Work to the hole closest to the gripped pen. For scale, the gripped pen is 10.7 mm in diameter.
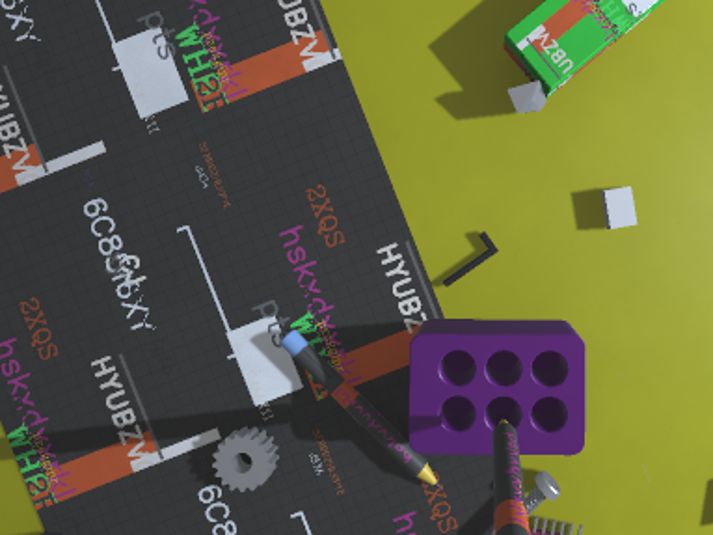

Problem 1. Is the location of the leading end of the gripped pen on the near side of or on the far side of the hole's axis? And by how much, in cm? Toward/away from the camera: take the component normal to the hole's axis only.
0.11 cm to the near side
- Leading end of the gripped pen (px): [503, 418]
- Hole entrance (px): [502, 414]
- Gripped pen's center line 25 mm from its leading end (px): [505, 445]
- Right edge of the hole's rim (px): [520, 413]
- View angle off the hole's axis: 24°
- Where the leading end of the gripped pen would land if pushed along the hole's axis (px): [502, 412]
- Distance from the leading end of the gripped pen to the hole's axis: 0.11 cm
